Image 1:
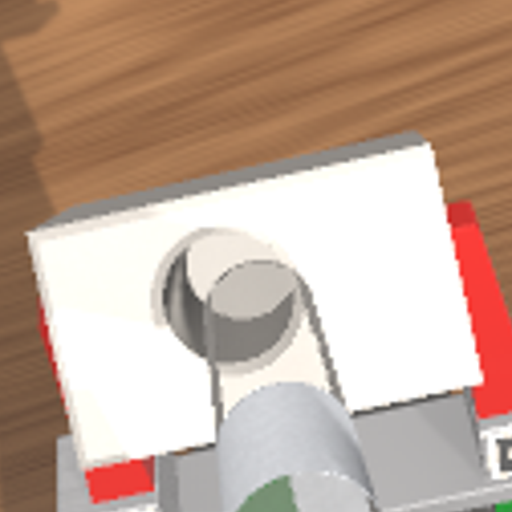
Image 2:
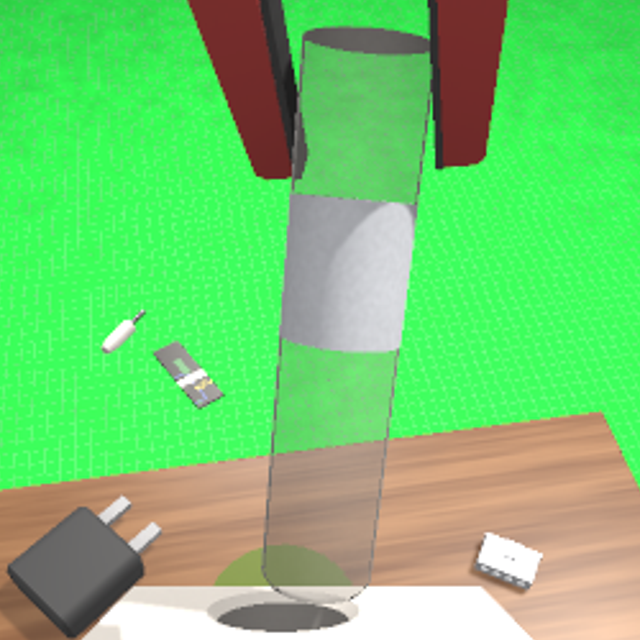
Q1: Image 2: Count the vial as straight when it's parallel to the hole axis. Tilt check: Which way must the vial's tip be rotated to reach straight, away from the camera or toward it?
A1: The tip must be rotated 16° toward the camera.
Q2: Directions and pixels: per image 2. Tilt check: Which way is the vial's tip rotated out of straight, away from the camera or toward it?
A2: The tip is rotated 16° away from the camera.
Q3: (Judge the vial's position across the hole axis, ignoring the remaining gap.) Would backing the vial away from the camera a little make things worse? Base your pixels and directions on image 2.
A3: No
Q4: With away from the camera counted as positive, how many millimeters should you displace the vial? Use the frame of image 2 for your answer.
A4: 1.1 mm
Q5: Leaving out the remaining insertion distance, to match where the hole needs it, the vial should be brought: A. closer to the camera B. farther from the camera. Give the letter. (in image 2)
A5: B
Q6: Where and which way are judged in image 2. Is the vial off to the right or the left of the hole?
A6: It's off to the right.
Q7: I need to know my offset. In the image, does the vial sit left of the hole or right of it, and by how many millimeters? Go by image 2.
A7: Right of it, 4.0 mm
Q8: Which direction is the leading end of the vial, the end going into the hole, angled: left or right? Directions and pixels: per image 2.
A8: left
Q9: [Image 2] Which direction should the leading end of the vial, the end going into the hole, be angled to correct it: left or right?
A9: right
